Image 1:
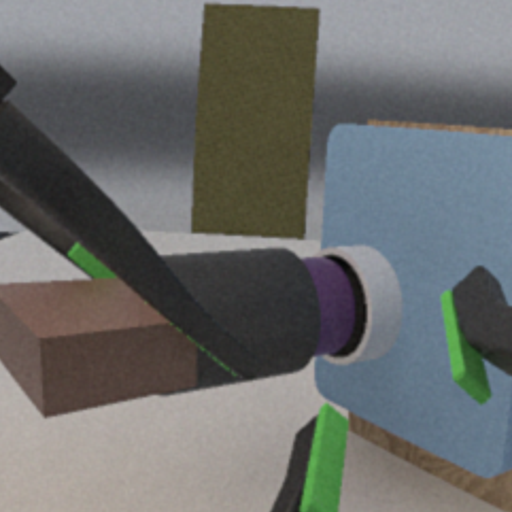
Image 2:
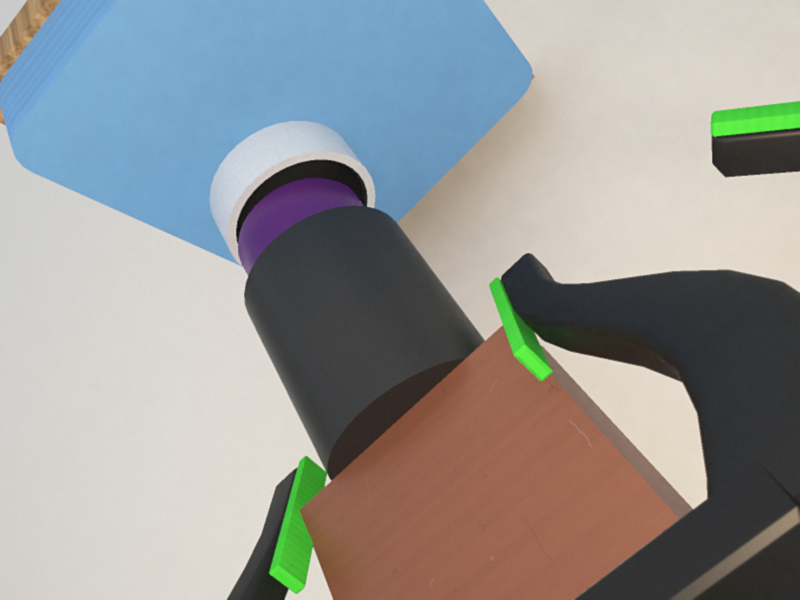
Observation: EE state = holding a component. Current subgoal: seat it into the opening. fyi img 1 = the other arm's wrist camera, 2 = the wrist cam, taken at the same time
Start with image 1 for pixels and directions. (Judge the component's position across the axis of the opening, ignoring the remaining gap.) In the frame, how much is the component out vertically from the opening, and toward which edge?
1 mm, toward the top edge
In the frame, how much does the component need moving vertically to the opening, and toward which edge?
1 mm, toward the bottom edge
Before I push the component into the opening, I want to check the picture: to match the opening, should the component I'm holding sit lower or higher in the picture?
lower
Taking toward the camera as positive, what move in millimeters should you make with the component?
2 mm
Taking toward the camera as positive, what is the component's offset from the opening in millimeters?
-2 mm
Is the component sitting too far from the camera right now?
Yes
